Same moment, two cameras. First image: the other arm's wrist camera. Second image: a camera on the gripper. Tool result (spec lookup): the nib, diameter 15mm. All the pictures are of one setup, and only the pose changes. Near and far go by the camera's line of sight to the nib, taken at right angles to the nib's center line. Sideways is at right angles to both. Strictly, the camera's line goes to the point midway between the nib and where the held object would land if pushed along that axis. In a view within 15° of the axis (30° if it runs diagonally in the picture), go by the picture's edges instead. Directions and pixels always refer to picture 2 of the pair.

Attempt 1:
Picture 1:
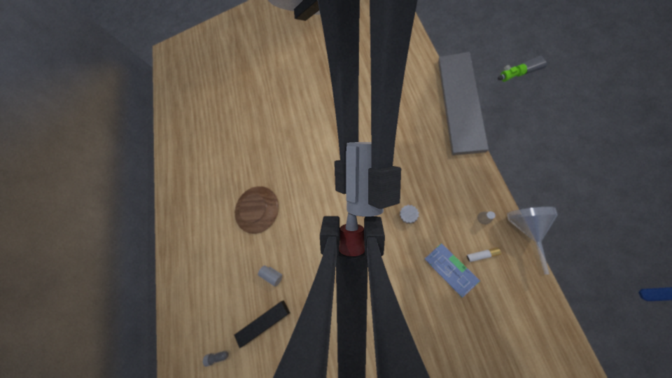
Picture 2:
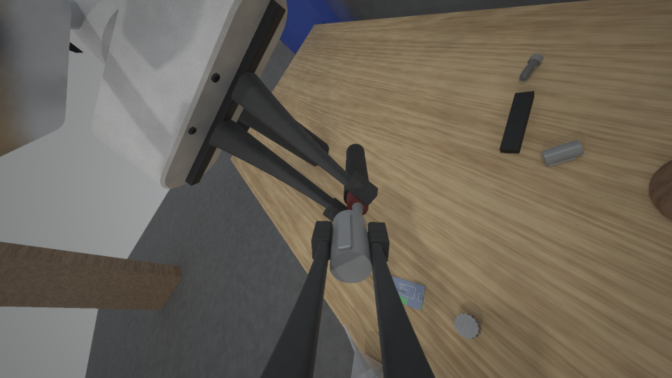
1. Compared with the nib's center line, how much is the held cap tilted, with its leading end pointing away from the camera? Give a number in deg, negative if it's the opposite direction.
-2
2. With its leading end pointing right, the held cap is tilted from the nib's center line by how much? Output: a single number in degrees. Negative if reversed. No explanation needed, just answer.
-1
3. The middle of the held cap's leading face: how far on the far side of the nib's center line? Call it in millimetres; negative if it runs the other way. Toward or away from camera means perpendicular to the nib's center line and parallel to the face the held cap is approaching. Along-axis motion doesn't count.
4.8
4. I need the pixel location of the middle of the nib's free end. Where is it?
(358, 214)
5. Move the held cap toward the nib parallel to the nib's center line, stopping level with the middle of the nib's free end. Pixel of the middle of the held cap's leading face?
(349, 221)
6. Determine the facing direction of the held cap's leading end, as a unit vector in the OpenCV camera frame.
[0.05, -0.45, 0.89]

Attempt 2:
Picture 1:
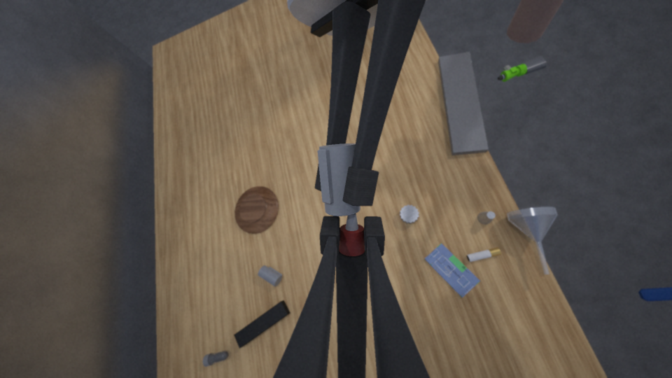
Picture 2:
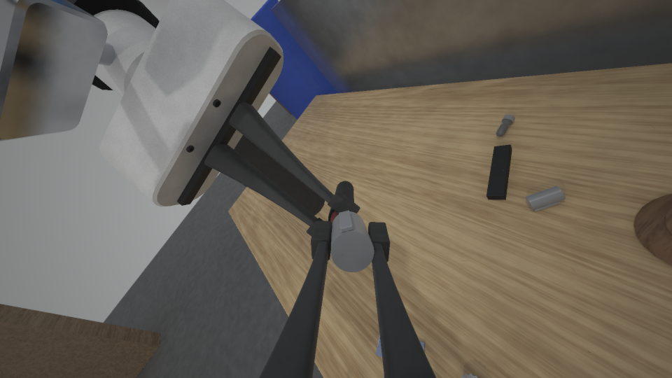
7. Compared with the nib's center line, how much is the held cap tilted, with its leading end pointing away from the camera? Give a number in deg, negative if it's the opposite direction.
2
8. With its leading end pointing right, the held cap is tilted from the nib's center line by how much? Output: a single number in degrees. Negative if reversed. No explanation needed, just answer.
-4
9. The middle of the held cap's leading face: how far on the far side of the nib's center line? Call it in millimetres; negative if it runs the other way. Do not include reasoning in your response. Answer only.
-3.1
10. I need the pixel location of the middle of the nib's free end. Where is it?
(340, 230)
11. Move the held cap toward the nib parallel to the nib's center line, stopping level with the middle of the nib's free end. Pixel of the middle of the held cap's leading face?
(348, 226)
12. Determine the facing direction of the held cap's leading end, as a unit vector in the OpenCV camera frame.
[0.02, -0.16, 0.99]

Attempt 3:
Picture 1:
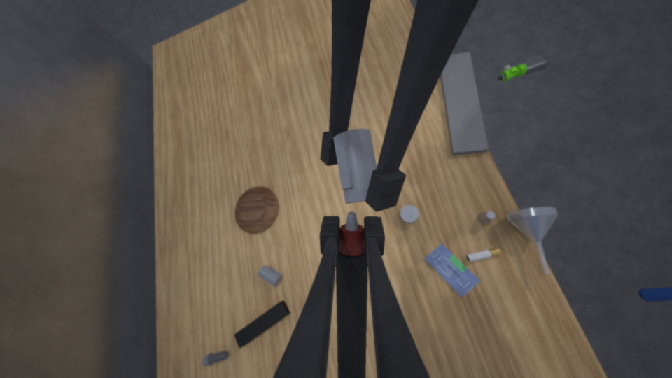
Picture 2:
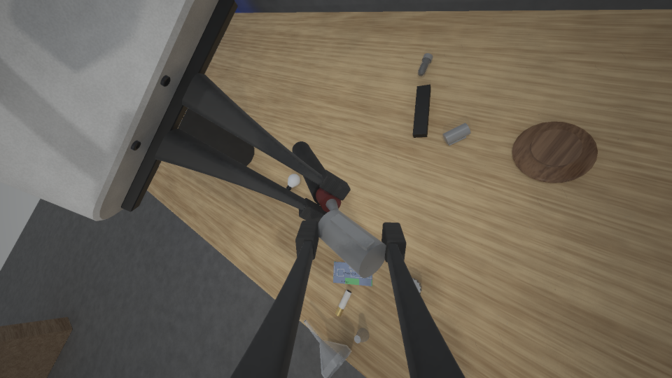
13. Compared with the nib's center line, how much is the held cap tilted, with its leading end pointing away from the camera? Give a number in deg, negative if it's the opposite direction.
-11
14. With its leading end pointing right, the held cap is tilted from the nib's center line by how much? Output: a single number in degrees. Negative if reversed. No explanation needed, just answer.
-18
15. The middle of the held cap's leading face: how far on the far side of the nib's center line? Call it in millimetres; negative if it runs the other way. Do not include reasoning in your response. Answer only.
1.2
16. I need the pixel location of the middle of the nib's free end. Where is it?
(335, 210)
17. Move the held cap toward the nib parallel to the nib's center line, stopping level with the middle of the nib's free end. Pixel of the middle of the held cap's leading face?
(326, 217)
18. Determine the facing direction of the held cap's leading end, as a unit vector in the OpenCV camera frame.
[-0.60, -0.40, 0.69]

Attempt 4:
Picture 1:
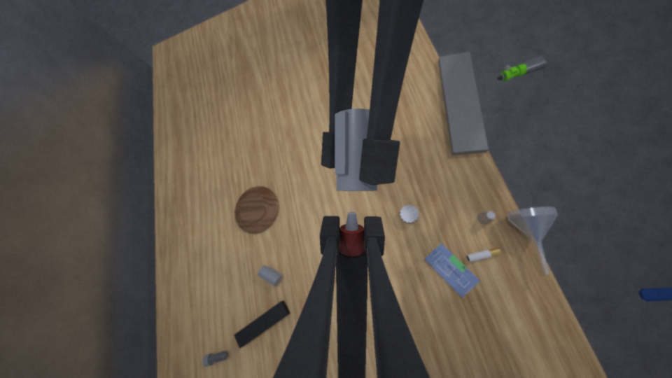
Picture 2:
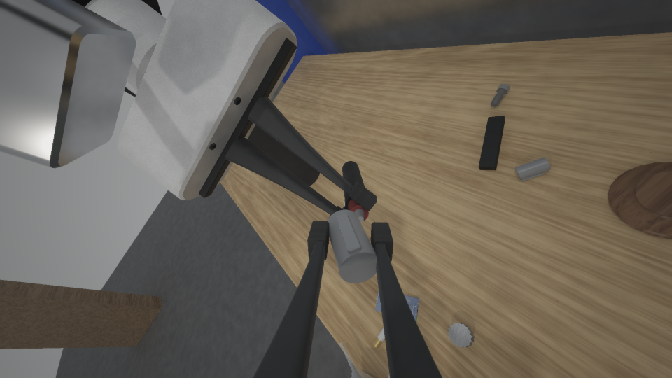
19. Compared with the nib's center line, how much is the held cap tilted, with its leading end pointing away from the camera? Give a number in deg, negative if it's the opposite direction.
-10
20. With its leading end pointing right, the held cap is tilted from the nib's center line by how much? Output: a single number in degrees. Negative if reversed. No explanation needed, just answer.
-10
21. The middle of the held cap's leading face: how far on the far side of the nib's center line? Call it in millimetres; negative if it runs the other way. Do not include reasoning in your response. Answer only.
-7.7
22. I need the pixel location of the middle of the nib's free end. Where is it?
(360, 219)
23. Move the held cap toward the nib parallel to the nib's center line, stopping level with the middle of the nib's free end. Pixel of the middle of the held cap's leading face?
(342, 211)
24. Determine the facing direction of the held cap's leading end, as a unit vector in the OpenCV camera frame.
[-0.18, -0.47, 0.87]

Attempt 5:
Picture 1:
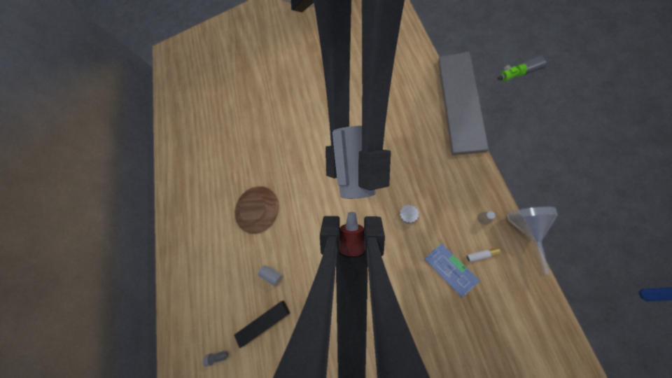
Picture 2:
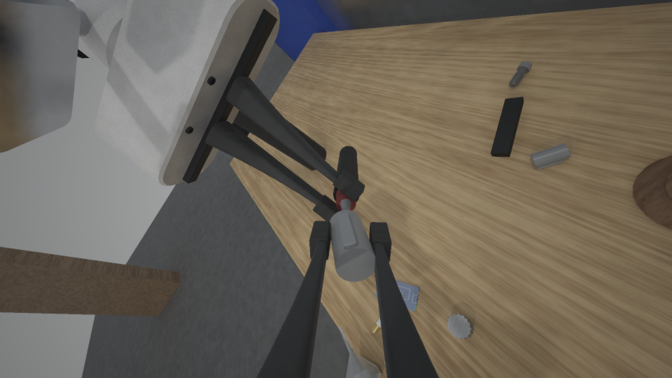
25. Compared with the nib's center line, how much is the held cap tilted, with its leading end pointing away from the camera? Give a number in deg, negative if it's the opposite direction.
0
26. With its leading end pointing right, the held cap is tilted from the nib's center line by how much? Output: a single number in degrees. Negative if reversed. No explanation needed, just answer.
-9
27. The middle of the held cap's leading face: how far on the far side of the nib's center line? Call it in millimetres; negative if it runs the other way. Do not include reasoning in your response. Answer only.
4.2
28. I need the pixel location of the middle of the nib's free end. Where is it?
(345, 210)
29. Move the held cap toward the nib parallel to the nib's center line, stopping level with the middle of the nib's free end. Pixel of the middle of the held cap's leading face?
(345, 216)
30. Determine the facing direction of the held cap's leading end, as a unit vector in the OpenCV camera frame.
[-0.09, -0.40, 0.91]
